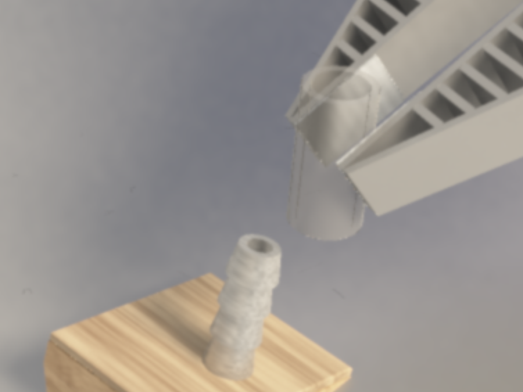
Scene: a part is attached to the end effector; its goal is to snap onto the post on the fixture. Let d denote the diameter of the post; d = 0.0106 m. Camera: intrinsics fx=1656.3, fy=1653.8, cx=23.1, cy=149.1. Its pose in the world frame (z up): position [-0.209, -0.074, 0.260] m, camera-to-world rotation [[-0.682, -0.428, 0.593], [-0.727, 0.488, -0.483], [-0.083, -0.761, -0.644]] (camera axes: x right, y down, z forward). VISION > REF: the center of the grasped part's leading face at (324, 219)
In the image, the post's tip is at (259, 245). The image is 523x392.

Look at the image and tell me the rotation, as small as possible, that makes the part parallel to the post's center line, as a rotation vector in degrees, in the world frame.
[10, -3, -1]
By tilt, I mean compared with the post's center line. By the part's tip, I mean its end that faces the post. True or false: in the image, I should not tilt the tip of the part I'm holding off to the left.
False
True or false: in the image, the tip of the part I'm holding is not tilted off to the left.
True
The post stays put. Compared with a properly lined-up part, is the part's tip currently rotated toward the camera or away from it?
The tip is rotated 7° away from the camera.
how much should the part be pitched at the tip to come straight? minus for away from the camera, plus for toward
+7°
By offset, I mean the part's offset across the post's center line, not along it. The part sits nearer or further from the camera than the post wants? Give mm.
Further, 6.6 mm.
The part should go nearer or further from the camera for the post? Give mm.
Nearer, 6.6 mm.
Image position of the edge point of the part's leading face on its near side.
(319, 240)
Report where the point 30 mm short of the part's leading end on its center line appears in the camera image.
(340, 85)
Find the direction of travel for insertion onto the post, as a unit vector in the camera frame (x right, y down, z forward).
[-0.16, 0.87, 0.46]
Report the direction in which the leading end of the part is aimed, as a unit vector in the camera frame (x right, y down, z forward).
[-0.01, 0.85, 0.53]
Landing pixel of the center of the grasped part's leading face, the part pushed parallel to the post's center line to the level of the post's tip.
(316, 244)
